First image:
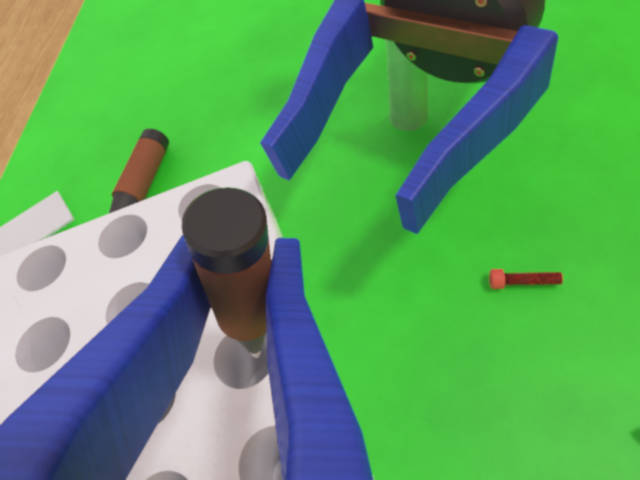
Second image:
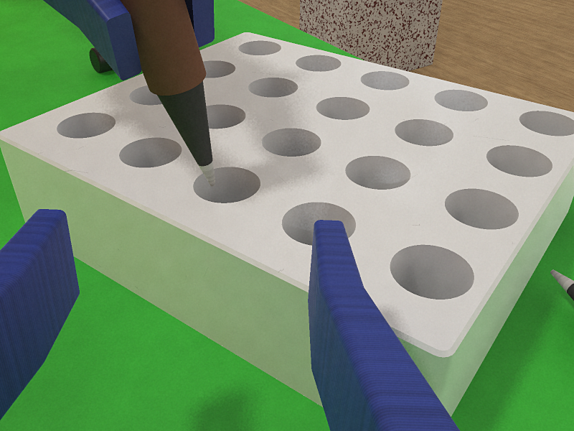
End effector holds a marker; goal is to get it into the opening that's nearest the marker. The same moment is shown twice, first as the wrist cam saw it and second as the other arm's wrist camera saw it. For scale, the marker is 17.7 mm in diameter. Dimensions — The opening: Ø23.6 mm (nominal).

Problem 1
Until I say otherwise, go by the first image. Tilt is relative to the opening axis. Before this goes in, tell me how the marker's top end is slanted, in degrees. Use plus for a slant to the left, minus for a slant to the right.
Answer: -12°
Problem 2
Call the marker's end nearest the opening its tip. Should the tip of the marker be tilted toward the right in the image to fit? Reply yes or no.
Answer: yes
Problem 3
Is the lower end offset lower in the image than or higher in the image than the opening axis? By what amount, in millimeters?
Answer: Lower, 0.3 mm
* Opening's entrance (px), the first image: (244, 356)
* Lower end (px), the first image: (256, 355)
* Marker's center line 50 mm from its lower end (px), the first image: (243, 298)
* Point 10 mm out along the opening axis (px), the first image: (235, 347)
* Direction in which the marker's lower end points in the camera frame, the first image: [-0.04, 0.53, 0.85]
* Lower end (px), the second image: (213, 184)
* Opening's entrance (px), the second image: (226, 184)
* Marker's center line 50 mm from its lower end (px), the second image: (167, 50)
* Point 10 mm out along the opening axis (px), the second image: (225, 159)
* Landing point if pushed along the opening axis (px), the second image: (213, 188)
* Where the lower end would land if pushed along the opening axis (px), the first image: (257, 356)
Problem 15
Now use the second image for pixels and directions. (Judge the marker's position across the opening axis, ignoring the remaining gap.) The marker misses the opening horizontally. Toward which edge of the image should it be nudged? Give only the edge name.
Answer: right
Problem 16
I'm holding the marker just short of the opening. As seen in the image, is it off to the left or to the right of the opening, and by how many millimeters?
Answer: To the left, 4.8 mm
